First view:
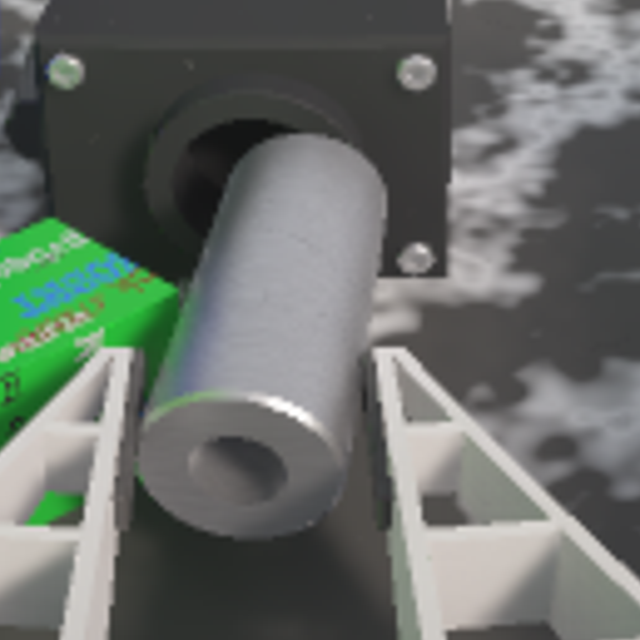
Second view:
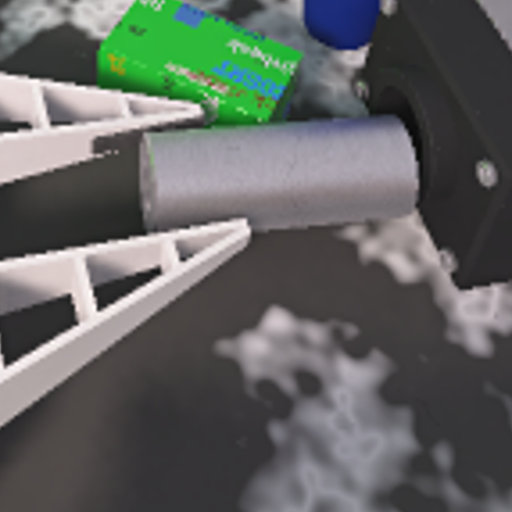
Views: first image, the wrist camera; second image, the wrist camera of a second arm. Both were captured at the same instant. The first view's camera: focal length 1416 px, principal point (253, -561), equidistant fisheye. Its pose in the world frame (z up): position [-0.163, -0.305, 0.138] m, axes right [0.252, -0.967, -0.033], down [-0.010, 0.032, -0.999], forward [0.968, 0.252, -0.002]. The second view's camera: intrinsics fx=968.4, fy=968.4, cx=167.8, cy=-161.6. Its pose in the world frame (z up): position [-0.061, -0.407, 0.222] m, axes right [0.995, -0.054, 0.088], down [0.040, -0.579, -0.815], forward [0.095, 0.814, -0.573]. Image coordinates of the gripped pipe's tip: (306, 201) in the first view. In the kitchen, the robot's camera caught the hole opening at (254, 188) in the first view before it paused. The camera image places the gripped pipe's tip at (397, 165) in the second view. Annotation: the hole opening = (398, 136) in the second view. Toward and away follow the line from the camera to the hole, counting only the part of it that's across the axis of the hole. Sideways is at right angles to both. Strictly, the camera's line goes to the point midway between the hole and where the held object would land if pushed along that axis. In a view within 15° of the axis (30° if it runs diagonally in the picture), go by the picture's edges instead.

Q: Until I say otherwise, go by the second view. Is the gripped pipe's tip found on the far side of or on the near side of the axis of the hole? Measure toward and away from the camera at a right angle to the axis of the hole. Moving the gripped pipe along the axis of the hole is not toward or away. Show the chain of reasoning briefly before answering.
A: The second view: tip at (397, 165), hole at (398, 136)
The first view: tip at (306, 201), hole at (254, 188)
Let g be the gap along the axis, d the offset away from the second view's camera, and s the offset downward in the second view
s ≈ 6.7 mm
In the second view it looks 1.8 mm out along the axis: 0.91 g + 0.42 d - 0.01 s = 1.8
In the first view it looks 1.0 mm out along the axis: 0.51 g + 0.78 d + 0.36 s = 1.0
Solving: g = 4.1 mm, d = -4.5 mm
Final answer: near side
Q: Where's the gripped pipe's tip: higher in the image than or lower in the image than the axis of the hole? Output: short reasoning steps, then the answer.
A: Tip at (397, 165), hole at (398, 136)
Gap along the axis ≈ 4.1 mm
Pushed straight in, it lands at (412, 162)
Its miss has a component of 28.4 px toward the bottom of the picture
Scale that way ≈ 4.23 px/mm
Offset = 28.4 / 4.23 = 6.7 mm
Final answer: lower
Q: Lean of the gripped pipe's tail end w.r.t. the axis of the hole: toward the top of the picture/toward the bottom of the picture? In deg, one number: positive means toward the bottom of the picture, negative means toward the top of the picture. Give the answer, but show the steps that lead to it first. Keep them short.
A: Tip at (397, 165)
50 mm back along its center line: (199, 181)
If it were straight, that would be at (203, 196)
The difference has a component of 15.4 px toward the top of the picture
At about 4.5 px/mm, that's 15.4 / 4.5 = 3.4 mm
Its tail end leans asin(3.4 / 50) = 4° that way, so its tip points toward the bottom of the picture
Final answer: -4
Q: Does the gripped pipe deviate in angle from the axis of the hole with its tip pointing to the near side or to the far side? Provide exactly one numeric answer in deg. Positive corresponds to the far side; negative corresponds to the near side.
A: -3
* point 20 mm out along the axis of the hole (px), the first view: (244, 257)
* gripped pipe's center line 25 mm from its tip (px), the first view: (283, 293)
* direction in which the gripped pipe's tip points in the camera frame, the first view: [0.15, -0.01, 0.99]
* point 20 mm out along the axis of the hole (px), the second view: (325, 147)
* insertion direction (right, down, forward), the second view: [0.97, -0.07, 0.24]
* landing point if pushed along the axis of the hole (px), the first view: (307, 188)
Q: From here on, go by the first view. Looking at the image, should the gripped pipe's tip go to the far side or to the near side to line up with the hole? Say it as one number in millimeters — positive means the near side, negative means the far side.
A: -1.0
